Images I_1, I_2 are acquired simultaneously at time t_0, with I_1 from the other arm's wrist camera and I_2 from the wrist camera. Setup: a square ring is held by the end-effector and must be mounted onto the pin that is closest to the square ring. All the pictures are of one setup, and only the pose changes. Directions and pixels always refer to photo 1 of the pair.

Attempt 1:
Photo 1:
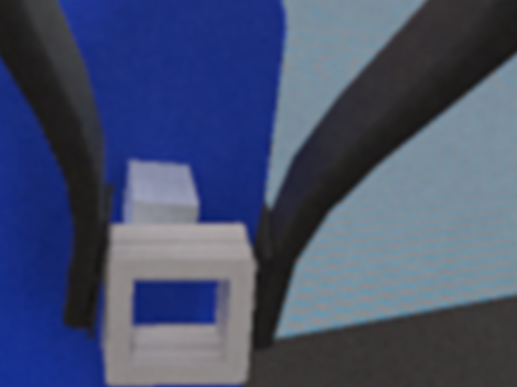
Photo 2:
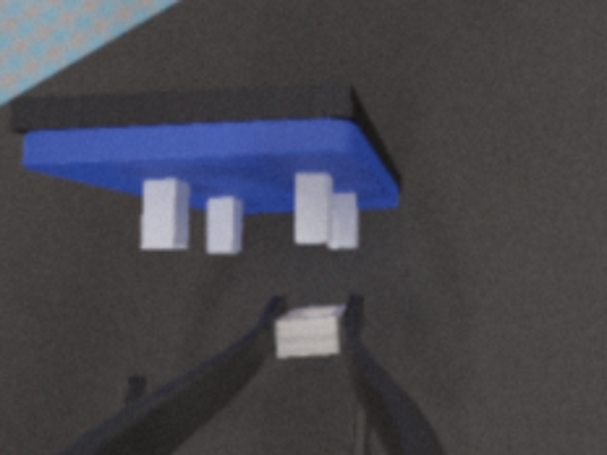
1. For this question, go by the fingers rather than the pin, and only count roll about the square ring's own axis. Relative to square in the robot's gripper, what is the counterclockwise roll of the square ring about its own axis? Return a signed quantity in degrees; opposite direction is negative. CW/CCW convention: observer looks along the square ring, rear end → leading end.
+6
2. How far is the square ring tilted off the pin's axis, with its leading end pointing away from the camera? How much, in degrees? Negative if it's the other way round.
-7
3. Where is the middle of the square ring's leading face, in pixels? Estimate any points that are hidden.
x=171, y=285
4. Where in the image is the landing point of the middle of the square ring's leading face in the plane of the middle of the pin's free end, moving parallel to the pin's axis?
x=162, y=232

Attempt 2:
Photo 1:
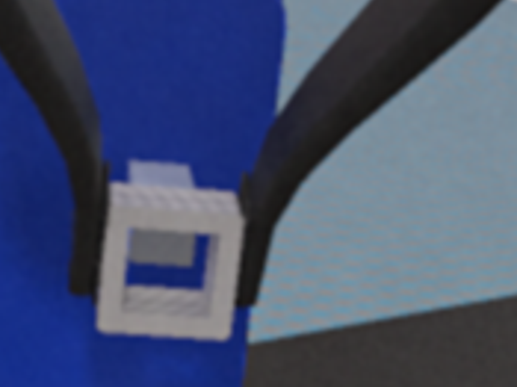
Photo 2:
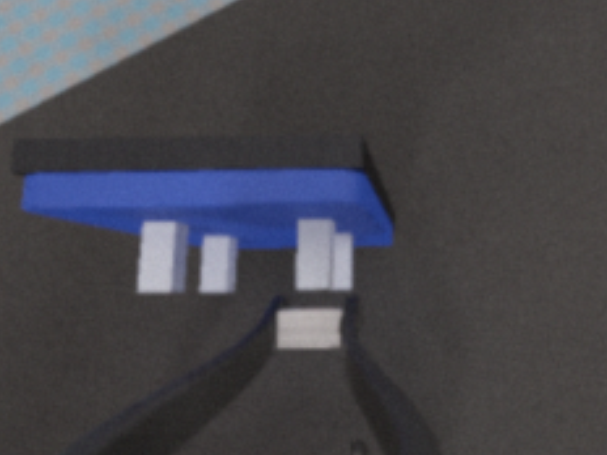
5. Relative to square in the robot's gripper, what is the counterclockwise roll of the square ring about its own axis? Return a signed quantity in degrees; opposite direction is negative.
0
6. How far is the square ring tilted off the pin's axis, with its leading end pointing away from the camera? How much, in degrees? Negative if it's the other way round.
0
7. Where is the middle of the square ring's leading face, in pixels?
x=165, y=248
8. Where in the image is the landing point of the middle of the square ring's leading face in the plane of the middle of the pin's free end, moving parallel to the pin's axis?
x=163, y=233

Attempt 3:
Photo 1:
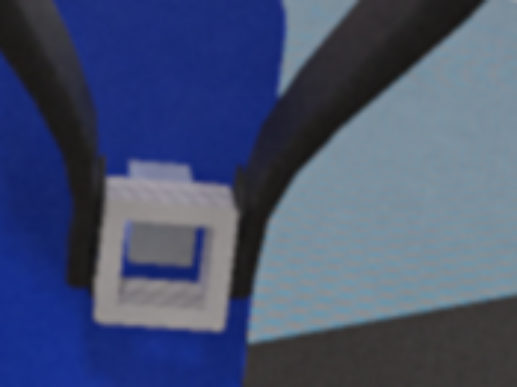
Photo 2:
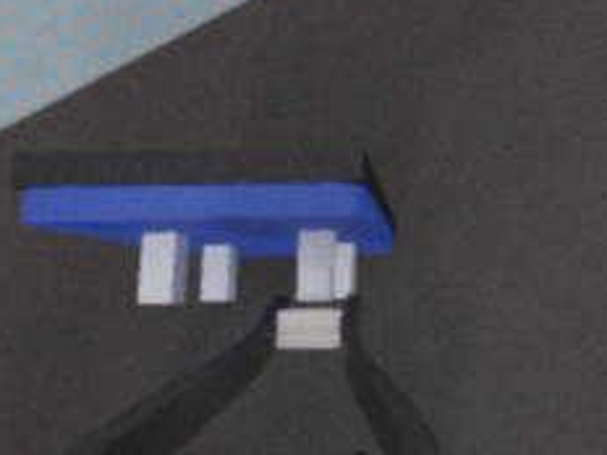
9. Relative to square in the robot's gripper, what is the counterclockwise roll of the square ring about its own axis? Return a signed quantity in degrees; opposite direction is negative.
0
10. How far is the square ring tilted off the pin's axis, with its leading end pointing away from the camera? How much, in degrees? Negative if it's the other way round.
0
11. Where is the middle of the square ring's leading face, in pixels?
x=161, y=240
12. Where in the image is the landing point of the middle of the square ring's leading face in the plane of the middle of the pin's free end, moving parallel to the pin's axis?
x=160, y=234

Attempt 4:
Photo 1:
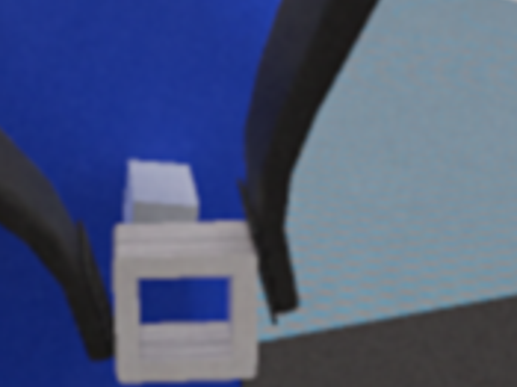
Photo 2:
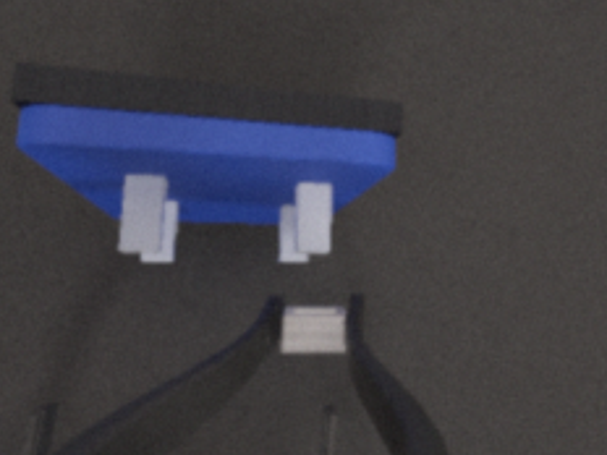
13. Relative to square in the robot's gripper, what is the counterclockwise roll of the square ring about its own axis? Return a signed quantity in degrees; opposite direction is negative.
-13
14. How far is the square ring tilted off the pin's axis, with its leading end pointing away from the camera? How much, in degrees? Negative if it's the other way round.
-5
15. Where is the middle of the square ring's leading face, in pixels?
x=183, y=283
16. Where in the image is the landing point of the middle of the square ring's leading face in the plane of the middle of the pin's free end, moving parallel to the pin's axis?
x=174, y=240

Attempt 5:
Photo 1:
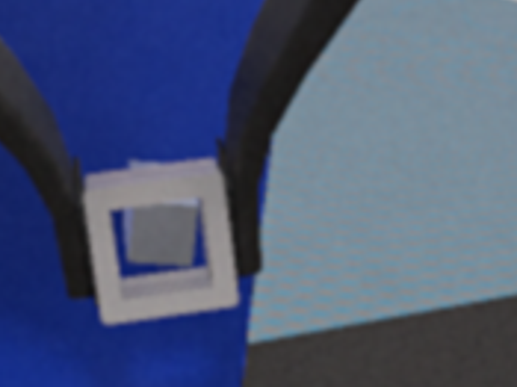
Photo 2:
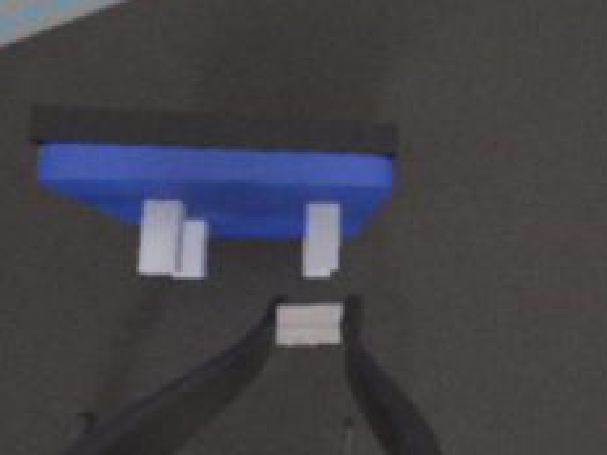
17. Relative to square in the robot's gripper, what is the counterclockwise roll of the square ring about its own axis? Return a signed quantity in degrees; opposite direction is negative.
0
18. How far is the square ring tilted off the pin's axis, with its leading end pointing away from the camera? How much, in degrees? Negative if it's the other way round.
+5
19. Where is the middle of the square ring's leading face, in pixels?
x=157, y=230
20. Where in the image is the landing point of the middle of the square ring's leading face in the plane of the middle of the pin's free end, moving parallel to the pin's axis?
x=153, y=205
